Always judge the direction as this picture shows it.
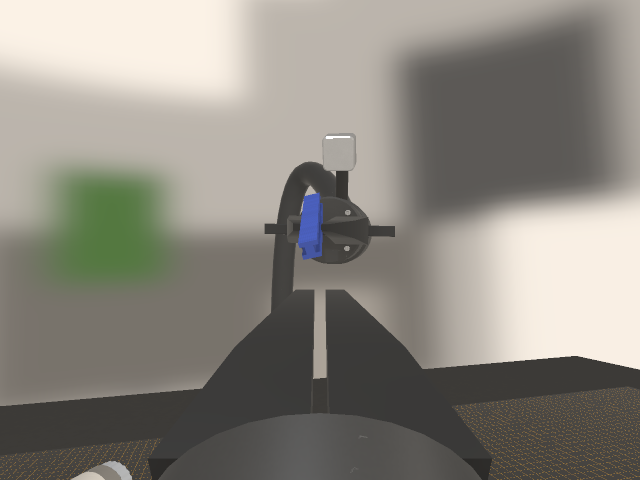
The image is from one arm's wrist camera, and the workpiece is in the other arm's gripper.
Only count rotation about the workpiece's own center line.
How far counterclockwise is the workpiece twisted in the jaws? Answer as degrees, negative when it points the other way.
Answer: 11
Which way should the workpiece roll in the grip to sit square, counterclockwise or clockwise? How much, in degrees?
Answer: 11° clockwise
